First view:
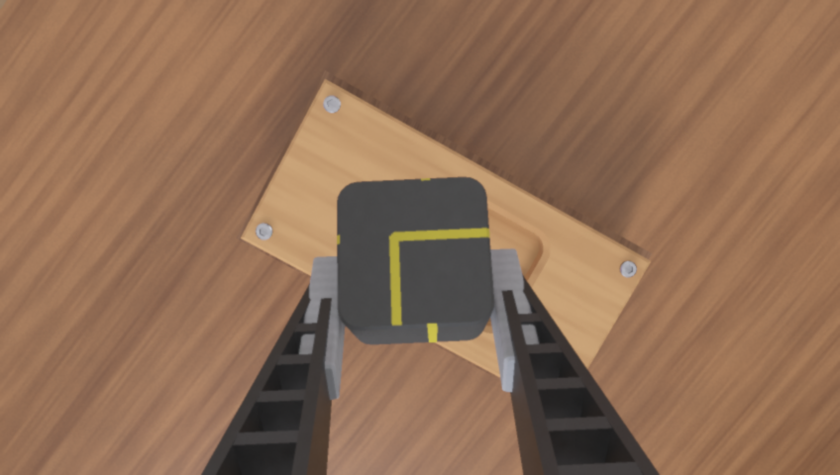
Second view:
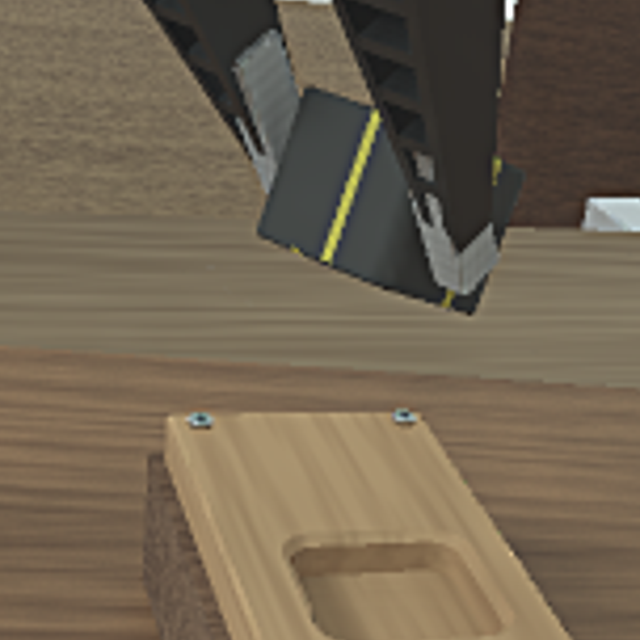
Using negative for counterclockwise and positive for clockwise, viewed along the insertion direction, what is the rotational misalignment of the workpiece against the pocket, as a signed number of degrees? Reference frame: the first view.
-31°
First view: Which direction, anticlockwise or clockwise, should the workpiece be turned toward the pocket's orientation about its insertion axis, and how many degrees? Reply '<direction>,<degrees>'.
clockwise,31
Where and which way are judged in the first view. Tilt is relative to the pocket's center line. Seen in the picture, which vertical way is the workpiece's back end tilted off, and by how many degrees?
Up, 21°
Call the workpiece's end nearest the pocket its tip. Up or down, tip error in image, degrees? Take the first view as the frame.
Down 21°
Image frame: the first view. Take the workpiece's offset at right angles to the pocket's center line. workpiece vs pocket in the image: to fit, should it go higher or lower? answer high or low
low
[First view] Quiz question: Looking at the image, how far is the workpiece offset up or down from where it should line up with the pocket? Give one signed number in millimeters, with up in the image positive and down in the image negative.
+3.7 mm
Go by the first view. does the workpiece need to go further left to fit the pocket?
no
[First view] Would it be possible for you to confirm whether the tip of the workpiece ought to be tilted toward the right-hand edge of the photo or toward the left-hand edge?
It ought to be tilted toward the left-hand edge.
